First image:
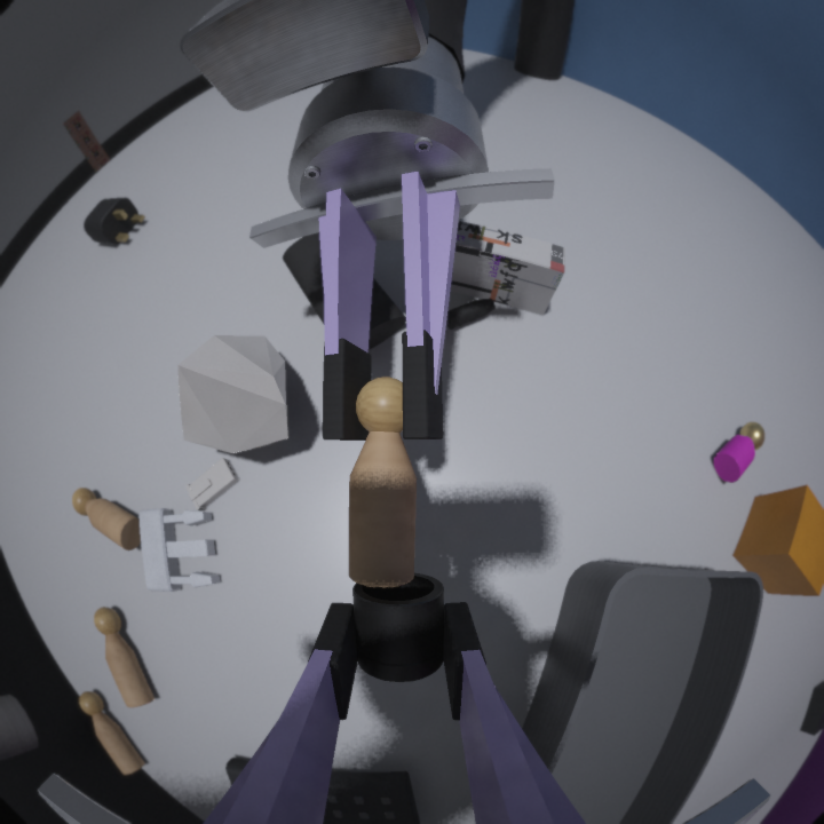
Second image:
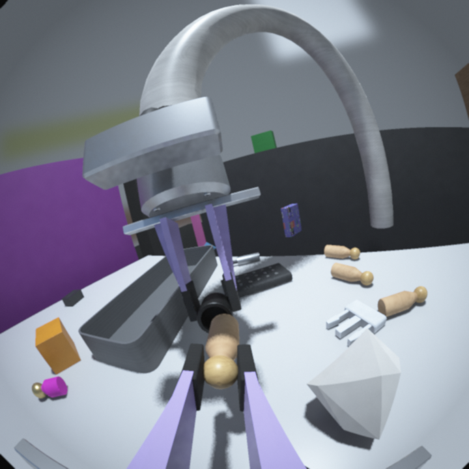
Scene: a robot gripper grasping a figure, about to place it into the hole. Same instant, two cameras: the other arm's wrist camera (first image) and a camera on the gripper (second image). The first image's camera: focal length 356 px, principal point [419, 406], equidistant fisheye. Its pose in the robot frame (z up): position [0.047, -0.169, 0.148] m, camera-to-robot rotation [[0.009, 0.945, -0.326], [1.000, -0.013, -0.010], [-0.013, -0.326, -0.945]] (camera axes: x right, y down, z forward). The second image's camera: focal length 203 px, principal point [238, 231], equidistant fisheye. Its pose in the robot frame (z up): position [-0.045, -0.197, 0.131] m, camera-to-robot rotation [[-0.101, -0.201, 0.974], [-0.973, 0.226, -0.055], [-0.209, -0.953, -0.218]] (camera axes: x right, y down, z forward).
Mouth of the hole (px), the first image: [398, 586]
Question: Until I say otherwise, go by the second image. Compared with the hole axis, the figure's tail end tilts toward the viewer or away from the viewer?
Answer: Away
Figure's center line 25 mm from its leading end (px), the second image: [222, 346]
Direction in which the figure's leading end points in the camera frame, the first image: [-0.03, 0.99, -0.13]
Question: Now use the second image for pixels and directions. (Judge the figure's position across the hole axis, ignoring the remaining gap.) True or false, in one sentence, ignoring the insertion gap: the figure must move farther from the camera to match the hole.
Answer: False, it must not move farther from the camera.
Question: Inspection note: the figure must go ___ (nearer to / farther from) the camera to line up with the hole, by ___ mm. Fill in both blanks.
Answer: Nearer to, 3.8 mm
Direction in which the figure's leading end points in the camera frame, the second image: [-0.02, -0.02, 1.00]
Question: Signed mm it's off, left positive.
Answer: -6.6 mm
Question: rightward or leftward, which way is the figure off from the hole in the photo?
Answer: rightward
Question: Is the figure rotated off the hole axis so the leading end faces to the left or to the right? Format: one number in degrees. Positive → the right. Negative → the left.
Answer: +2
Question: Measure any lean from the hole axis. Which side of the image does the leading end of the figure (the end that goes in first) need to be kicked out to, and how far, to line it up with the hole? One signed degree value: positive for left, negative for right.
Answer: 2°
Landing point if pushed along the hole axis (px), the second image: [224, 325]
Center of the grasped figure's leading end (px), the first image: [381, 576]
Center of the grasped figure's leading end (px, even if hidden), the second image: [224, 325]
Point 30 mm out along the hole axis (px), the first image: [396, 474]
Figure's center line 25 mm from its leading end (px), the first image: [382, 489]
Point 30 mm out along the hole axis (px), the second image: [211, 342]
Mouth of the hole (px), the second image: [215, 319]
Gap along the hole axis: 0.5 mm
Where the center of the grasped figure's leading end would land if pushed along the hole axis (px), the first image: [381, 578]
